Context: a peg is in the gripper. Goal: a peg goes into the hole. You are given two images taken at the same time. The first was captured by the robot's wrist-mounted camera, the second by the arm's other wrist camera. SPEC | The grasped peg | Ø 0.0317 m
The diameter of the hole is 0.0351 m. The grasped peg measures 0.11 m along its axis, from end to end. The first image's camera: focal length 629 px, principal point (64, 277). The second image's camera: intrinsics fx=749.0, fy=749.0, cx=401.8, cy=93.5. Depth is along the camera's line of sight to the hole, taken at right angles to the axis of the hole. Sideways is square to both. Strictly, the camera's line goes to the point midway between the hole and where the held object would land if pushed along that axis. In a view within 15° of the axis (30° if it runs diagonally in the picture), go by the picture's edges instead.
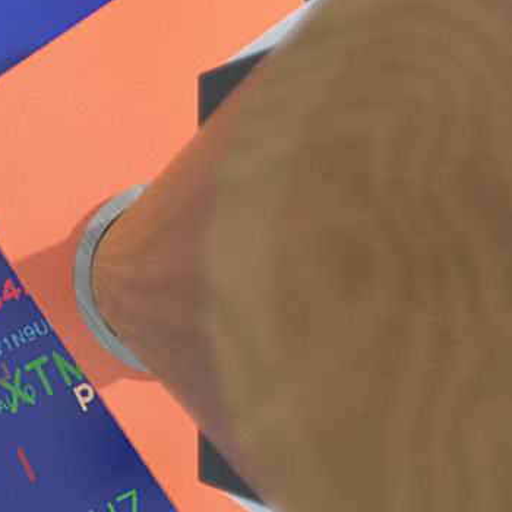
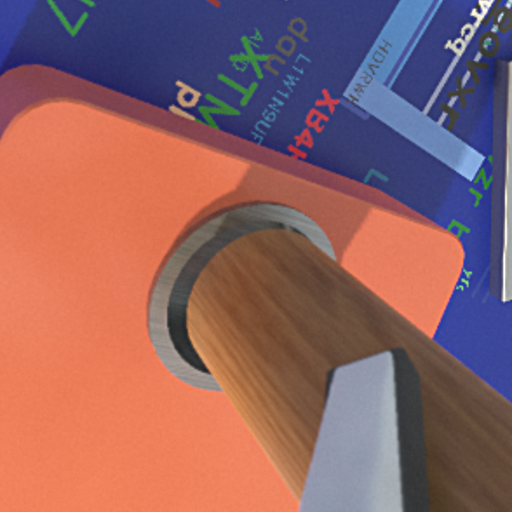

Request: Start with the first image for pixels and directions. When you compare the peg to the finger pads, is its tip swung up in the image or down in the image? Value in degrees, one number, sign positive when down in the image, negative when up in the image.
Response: 0

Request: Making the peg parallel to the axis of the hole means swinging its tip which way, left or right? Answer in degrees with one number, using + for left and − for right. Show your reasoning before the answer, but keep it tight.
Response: Tip at (166, 277)
50 mm back along its center line: (227, 277)
If it were straight, that would be at (229, 276)
The difference has a component of 1.8 px left
At about 7.61 px/mm, that's 1.8 / 7.61 = 0.2 mm
Its tail end leans asin(0.2 / 50) = 0° that way
So: 0
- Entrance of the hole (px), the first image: (171, 276)
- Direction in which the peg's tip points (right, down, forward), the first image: [0.00, 0.00, 1.00]
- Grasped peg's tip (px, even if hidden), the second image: (258, 297)
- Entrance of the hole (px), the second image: (250, 299)
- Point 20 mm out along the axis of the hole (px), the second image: (289, 343)
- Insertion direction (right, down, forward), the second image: [-0.54, -0.20, 0.82]
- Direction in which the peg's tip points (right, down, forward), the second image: [-0.54, -0.20, 0.82]
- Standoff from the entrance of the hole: 1.3 mm
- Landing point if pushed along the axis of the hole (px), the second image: (255, 294)
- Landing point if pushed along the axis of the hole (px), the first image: (165, 277)
